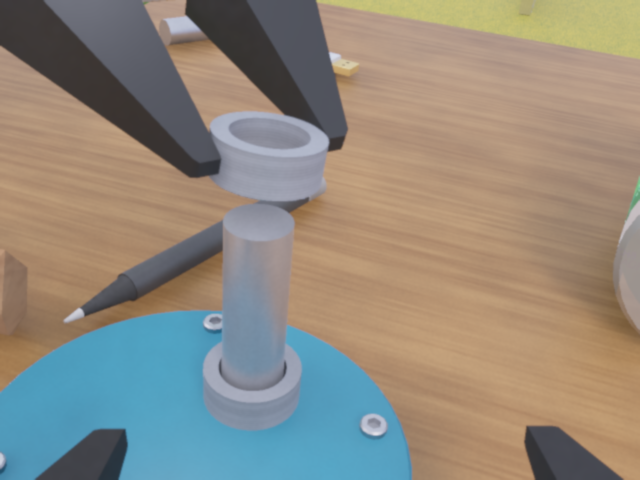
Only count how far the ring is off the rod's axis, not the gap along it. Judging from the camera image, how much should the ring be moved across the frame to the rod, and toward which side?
0.7 mm toward the left
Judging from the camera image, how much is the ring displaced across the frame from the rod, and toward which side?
0.7 mm toward the right
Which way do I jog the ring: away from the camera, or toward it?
toward
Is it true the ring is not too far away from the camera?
No
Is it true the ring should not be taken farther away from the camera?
Yes
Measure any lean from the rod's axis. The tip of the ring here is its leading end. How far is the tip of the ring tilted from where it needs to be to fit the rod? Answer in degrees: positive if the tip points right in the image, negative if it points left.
-5°
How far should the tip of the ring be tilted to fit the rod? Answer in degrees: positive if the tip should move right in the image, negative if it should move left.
+5°
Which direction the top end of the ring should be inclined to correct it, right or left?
It should be inclined to the left.
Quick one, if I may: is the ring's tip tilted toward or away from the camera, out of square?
Toward
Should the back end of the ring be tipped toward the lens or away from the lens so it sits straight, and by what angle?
Toward the lens, 4°
